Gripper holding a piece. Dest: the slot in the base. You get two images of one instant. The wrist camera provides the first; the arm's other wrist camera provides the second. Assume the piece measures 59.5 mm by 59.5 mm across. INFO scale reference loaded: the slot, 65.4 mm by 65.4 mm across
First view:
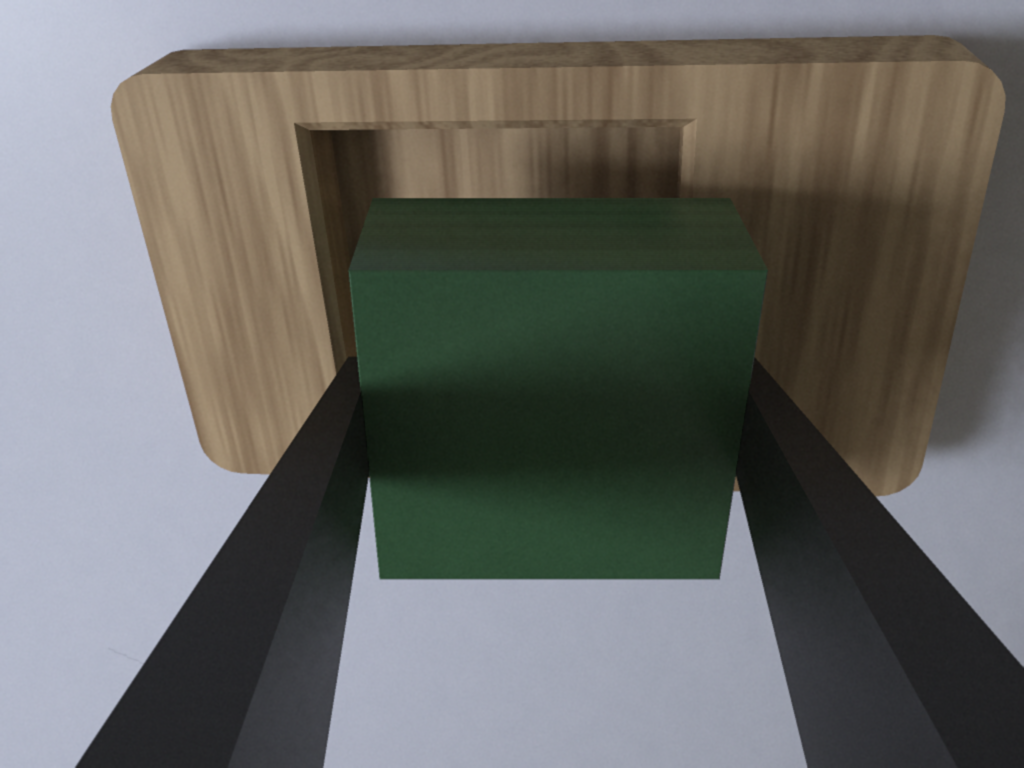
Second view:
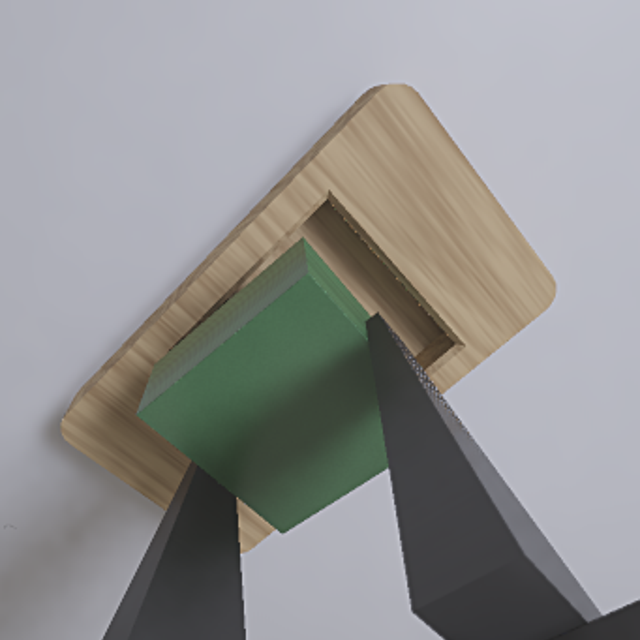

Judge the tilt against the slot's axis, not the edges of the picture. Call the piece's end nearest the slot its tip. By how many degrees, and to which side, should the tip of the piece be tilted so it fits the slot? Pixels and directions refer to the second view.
6° to the left

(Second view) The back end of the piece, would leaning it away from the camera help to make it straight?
No

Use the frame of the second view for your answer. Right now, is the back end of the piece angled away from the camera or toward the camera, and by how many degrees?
Away from the camera, 3 degrees

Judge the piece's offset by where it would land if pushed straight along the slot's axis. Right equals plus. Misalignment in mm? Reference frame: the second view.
-11 mm

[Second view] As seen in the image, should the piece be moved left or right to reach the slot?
Right

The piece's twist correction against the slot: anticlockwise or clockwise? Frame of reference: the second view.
The twist correction is anticlockwise.
